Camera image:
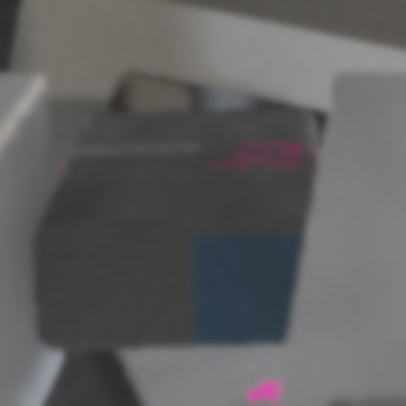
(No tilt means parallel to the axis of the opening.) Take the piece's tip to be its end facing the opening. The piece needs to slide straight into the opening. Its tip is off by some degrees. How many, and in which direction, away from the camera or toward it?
6.1 degrees, away from the camera.

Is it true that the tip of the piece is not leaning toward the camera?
Yes

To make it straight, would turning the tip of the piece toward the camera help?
Yes

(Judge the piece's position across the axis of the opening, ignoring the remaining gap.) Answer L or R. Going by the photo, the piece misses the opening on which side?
L

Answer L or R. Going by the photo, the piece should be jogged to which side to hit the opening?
R

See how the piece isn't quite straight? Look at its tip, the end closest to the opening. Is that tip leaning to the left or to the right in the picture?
Left

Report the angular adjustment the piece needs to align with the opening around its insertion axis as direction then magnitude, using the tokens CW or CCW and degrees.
CW 12.5

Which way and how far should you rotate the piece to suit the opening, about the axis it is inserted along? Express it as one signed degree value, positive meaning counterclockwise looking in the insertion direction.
-12.5°

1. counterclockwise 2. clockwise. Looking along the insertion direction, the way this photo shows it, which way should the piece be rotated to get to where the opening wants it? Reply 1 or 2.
2

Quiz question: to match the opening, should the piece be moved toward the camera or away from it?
Toward it

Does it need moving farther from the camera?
No.
